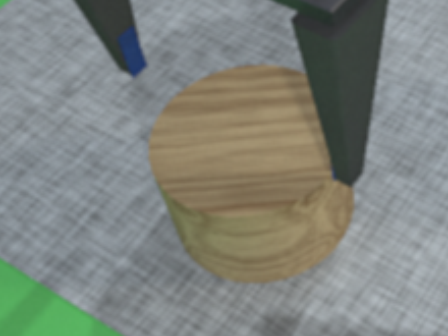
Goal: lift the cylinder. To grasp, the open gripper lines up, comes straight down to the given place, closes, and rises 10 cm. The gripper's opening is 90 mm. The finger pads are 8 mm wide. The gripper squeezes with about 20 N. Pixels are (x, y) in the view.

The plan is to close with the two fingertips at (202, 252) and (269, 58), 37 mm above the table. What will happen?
It's held firmly, and lifts cleanly.
